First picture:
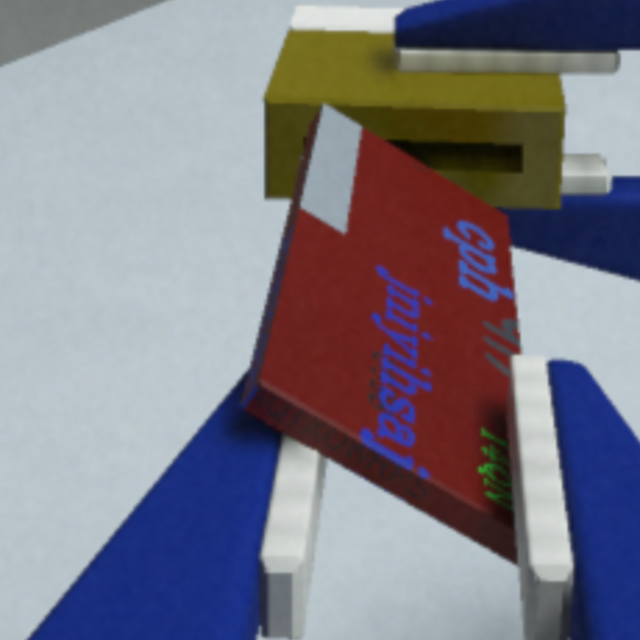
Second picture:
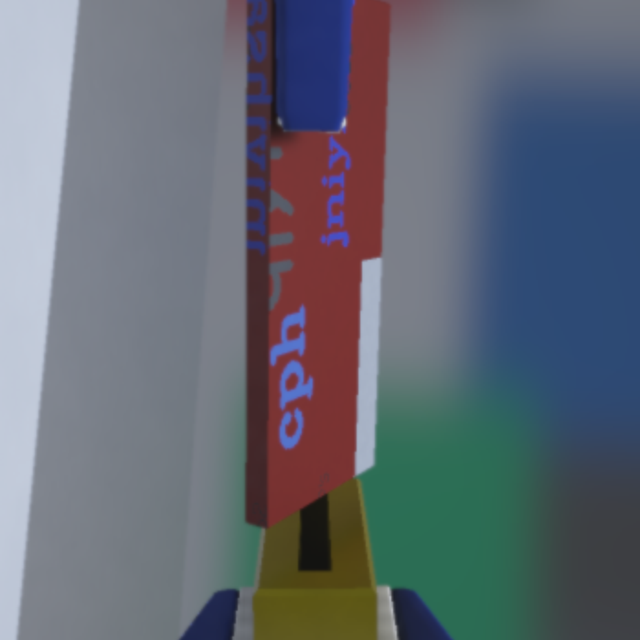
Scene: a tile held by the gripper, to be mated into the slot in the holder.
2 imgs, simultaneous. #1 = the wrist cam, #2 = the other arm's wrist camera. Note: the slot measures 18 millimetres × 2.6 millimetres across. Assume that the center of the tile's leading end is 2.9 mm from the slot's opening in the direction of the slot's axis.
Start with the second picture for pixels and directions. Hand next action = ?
Twist the tile 32 deg counterclockwise, as seen from its tail end. Then push it straight in.
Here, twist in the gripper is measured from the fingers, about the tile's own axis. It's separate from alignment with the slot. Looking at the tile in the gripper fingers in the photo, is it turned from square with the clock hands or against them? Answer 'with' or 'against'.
with
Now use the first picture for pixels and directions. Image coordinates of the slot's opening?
x=413, y=155
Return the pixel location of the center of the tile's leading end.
x=409, y=169
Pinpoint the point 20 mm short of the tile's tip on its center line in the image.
x=402, y=288
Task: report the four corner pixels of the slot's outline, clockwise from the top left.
x=303, y=136, x=523, y=144, x=522, y=173, x=303, y=166
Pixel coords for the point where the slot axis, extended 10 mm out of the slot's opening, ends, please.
x=408, y=209
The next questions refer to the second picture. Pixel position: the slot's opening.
x=314, y=525
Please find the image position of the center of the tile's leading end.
x=314, y=493
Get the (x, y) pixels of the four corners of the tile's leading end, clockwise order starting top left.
x=245, y=524, x=353, y=462, x=373, y=466, x=267, y=530
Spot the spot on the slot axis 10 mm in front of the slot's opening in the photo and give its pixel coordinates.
x=313, y=414
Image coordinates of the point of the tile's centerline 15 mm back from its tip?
x=318, y=322
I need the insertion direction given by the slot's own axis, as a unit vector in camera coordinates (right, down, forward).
[0.01, 0.97, 0.22]
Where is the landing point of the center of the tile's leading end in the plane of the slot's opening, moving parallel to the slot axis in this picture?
x=315, y=524
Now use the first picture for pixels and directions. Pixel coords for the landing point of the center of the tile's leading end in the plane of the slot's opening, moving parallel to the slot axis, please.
x=411, y=154
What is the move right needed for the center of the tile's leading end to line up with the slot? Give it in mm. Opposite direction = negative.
0.2
